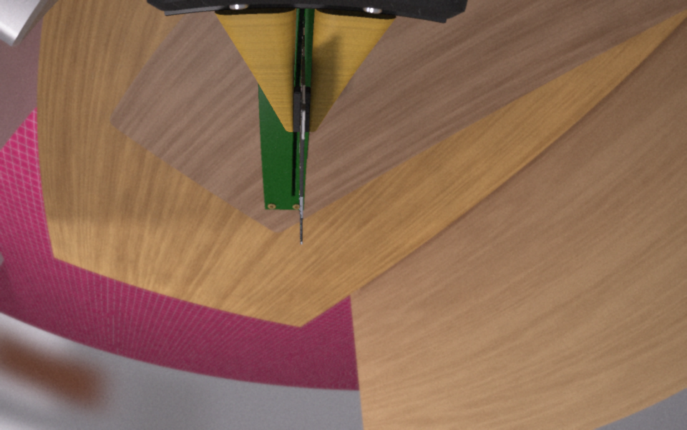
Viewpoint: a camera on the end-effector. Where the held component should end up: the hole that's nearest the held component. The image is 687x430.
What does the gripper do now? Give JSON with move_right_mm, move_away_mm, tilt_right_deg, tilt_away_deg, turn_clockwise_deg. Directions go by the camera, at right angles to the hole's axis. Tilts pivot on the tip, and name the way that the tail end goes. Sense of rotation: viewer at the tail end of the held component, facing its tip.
{"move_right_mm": -1.7, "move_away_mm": -1.3, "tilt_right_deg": -1, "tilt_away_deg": 1, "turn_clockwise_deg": 1}

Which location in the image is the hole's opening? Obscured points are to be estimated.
[298, 59]

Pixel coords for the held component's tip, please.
[301, 67]

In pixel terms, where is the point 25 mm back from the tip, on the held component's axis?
[301, 90]

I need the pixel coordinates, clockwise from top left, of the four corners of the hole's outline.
[299, 8], [305, 8], [298, 105], [294, 105]

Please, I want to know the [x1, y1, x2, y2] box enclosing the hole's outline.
[294, 8, 305, 105]

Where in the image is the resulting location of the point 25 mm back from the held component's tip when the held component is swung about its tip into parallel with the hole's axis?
[300, 91]

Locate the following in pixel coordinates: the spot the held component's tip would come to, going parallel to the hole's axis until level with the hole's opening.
[302, 62]
